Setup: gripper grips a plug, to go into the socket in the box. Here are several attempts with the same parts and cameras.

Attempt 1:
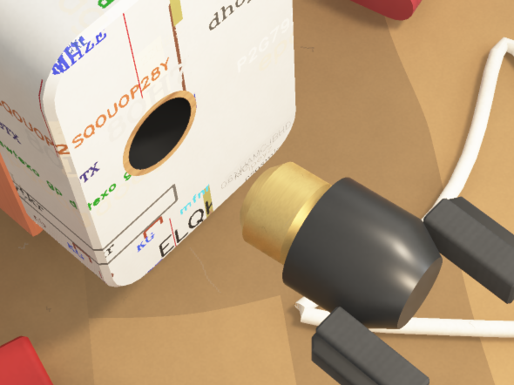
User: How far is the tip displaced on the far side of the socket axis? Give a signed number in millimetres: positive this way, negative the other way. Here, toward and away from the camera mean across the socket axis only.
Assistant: -8

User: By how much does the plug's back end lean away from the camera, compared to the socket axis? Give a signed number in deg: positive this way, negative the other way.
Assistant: 2.4
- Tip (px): (258, 195)
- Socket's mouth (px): (160, 133)
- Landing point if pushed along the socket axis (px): (152, 112)

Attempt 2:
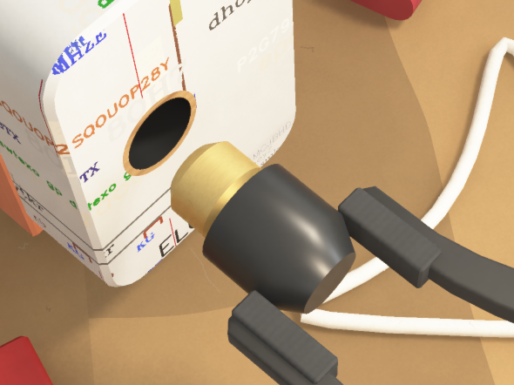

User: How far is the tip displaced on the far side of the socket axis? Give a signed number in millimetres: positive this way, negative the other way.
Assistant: -3

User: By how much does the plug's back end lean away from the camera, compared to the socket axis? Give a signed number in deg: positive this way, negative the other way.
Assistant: 4.9
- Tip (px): (192, 168)
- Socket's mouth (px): (160, 133)
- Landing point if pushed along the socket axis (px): (149, 134)

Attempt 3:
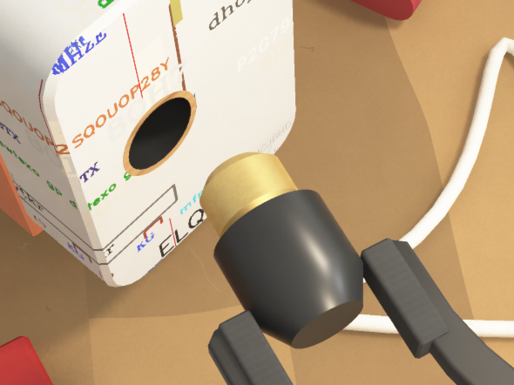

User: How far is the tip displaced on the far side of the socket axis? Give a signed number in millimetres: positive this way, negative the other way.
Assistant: -7

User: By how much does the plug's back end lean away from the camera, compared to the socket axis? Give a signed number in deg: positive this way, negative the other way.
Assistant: -3.7
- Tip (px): (233, 172)
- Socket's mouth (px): (160, 133)
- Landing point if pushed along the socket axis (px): (157, 112)

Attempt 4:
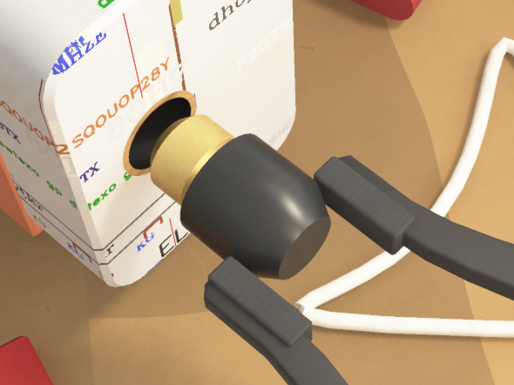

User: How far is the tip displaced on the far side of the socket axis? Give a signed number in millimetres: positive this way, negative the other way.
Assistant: 0

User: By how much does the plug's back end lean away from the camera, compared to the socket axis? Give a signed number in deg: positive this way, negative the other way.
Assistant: 0.0
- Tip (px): (172, 143)
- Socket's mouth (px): (160, 133)
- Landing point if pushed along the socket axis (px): (160, 133)
